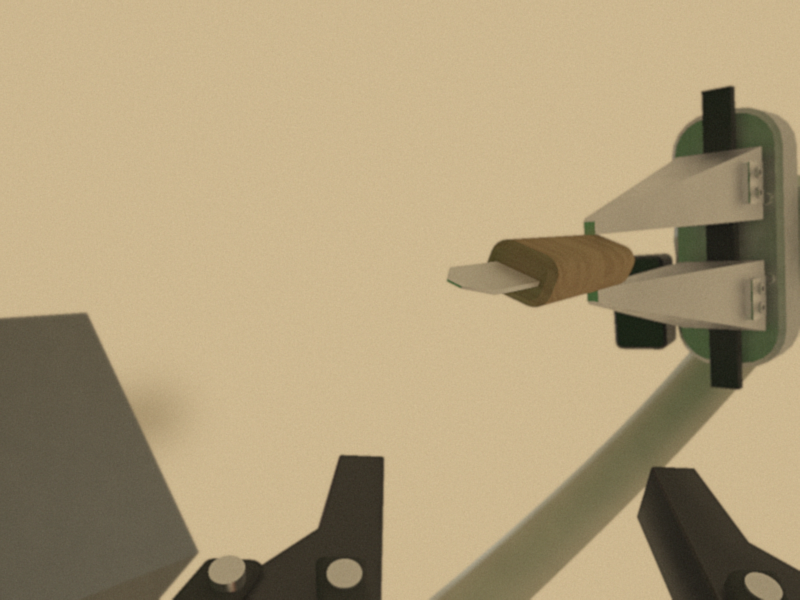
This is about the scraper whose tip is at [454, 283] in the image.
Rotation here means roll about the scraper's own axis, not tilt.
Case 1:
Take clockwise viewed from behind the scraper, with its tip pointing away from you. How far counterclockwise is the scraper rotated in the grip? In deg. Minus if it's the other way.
26
